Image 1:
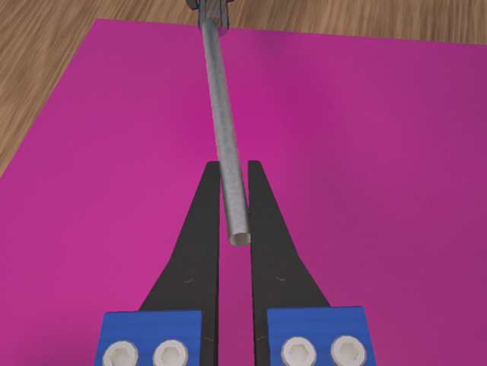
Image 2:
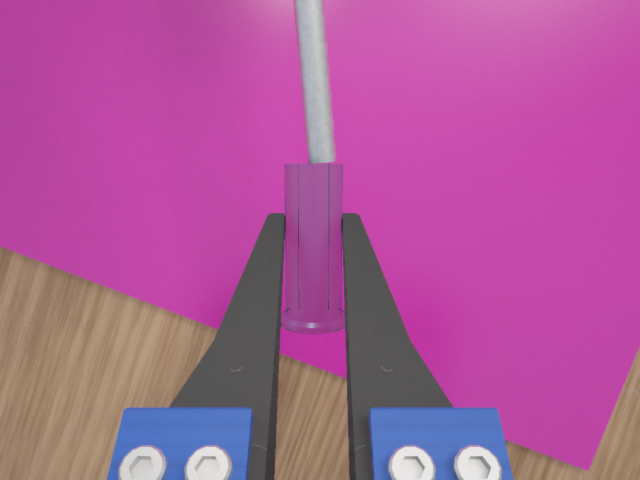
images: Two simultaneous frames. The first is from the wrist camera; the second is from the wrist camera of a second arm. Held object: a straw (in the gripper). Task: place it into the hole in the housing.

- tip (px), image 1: x=209, y=27
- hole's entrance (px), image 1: x=213, y=24
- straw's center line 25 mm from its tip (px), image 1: x=214, y=64
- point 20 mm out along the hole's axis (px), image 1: x=214, y=58
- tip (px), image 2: x=322, y=161
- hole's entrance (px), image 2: x=313, y=163
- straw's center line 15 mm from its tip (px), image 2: x=315, y=84
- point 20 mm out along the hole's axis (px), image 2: x=313, y=59
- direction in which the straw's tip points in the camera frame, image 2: [0.09, 0.97, 0.22]
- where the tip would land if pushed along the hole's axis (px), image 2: x=322, y=163
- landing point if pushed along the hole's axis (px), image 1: x=209, y=26
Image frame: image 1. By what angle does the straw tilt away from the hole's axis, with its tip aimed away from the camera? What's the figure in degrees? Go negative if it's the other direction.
5
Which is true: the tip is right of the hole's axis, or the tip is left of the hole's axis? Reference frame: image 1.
left
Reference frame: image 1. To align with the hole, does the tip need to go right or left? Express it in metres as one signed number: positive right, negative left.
0.0016
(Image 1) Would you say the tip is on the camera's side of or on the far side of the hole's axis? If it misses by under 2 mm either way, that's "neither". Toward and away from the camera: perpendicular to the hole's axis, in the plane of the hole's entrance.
neither
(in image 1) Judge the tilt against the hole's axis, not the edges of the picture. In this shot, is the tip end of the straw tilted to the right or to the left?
It's tilted to the left.
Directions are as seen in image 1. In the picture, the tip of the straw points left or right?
left
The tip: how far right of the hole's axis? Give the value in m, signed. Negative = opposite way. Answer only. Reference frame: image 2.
0.0017
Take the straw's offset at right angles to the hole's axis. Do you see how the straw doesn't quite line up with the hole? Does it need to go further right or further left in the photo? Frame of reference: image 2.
It needs to go further left.
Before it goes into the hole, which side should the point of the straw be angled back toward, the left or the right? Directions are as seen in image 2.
It should be angled back toward the left.
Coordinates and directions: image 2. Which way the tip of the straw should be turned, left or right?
It should be turned to the left.
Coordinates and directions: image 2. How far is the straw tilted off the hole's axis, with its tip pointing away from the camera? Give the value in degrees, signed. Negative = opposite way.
4
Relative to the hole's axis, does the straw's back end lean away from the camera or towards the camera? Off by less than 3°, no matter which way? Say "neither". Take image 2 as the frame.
towards
